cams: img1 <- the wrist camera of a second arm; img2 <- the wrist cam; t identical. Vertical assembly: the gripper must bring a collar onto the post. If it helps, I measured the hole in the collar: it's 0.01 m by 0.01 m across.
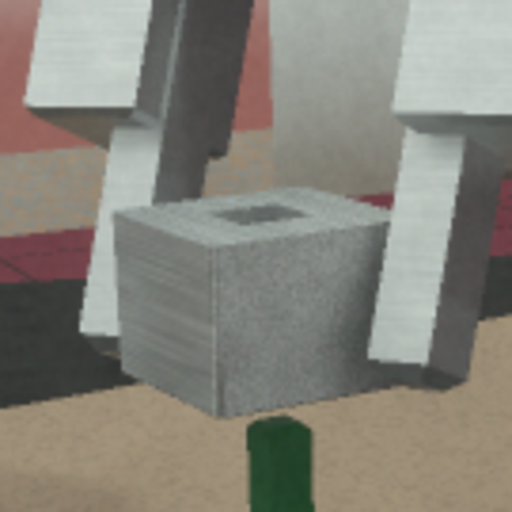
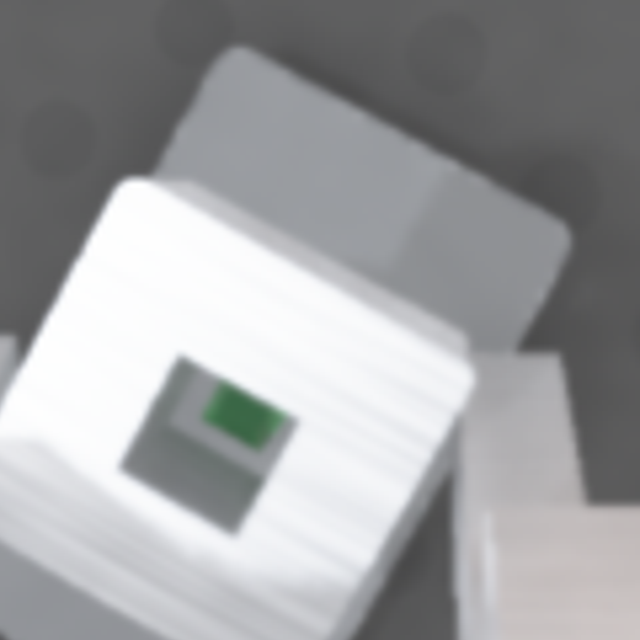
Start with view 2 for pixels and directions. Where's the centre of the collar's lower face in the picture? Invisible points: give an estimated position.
(246, 402)

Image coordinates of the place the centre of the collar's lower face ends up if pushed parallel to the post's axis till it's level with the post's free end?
(255, 392)

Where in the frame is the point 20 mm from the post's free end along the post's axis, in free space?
(207, 448)

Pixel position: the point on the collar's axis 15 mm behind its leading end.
(219, 432)

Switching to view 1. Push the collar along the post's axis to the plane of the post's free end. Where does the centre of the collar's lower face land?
(266, 422)

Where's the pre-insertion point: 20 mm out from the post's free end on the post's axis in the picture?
(274, 265)

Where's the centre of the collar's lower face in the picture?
(264, 377)

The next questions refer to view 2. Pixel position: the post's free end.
(244, 408)

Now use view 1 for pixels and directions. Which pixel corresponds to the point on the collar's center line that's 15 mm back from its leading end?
(260, 260)

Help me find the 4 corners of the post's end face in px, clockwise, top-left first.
(256, 419), (285, 414), (301, 421), (272, 427)

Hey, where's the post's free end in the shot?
(278, 420)

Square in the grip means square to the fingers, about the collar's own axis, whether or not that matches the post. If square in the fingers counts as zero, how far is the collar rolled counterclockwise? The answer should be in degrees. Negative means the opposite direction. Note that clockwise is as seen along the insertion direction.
-27.5

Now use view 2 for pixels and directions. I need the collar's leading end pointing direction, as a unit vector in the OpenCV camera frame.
[0.01, 0.05, 1.00]

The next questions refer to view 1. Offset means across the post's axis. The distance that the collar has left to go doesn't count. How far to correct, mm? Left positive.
-1.6 mm

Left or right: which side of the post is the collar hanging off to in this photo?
left

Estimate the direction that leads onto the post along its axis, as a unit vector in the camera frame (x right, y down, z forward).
[0.03, 0.93, 0.37]
